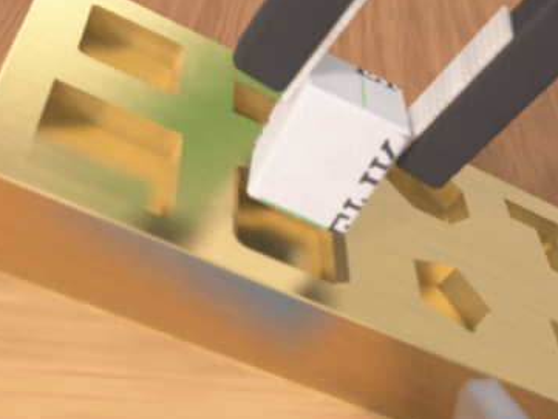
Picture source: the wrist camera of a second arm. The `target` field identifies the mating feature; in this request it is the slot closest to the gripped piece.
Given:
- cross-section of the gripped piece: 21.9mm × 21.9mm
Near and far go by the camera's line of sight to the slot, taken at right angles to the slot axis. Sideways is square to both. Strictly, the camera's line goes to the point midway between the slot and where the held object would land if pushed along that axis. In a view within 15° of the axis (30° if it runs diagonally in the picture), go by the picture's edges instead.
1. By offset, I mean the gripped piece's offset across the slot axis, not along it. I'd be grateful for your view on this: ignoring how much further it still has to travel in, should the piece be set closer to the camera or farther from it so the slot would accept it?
closer

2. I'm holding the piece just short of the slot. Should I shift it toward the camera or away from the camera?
I should shift it toward the camera.

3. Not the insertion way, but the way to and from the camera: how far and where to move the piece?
7.6 mm closer to the camera

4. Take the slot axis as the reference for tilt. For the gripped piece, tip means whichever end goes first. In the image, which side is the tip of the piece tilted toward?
Right

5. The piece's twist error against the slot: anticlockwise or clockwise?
The twist error is clockwise.

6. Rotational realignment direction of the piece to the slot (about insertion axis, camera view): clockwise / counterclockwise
counterclockwise

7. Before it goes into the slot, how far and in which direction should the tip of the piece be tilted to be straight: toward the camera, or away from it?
4° away from the camera

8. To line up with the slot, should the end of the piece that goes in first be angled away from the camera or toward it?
away

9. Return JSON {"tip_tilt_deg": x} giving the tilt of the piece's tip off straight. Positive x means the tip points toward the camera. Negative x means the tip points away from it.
{"tip_tilt_deg": 4}

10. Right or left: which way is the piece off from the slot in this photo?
It's off to the left.

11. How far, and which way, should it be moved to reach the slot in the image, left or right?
3.1 mm right

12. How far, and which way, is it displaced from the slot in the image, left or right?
3.1 mm left
